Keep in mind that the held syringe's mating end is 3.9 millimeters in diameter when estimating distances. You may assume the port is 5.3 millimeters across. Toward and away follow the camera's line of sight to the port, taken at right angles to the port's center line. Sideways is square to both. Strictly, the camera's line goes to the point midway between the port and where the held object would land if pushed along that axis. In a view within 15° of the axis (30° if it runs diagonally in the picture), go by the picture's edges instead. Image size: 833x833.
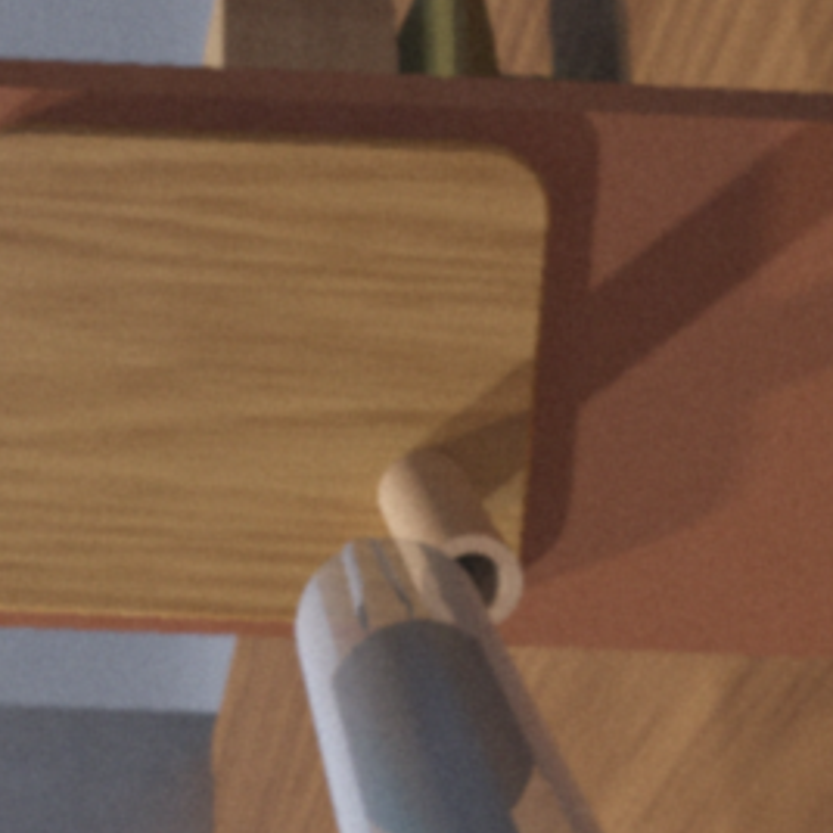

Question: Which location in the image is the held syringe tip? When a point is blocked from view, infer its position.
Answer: (363, 555)
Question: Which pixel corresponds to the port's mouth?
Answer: (471, 583)
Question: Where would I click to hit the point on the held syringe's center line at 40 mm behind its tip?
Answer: (442, 766)
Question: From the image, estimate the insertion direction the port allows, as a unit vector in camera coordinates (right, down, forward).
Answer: [-0.01, -0.16, 0.99]
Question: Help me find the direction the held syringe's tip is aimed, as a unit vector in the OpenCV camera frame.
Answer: [0.02, -0.10, 0.99]
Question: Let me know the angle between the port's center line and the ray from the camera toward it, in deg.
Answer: 24 deg
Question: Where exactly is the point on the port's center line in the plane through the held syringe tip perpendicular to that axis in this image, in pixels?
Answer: (484, 607)
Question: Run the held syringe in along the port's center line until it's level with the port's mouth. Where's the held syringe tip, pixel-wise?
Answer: (354, 532)
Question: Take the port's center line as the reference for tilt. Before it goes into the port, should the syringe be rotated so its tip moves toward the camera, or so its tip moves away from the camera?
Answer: It should be rotated so its tip moves toward the camera.
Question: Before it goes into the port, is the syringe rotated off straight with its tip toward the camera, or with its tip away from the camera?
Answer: It's rotated with its tip away from the camera.
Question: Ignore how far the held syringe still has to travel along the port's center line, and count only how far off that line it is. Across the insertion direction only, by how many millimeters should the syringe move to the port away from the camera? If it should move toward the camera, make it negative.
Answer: +7.8 mm
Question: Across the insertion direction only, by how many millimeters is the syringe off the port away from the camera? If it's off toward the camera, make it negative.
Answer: -7.8 mm
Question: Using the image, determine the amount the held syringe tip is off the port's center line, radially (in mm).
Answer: 10.2 mm
